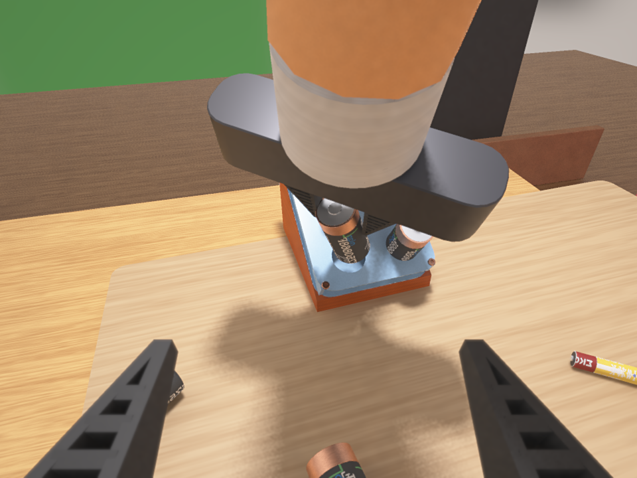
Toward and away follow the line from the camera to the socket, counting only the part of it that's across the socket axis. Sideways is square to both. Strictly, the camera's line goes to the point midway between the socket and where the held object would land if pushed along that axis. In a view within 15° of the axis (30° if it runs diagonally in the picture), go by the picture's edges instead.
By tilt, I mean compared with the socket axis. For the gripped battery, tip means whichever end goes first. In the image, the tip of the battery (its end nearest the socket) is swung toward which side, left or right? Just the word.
right
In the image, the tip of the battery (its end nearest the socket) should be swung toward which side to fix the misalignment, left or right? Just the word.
left
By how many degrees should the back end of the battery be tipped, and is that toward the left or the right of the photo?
23.7°, toward the right.
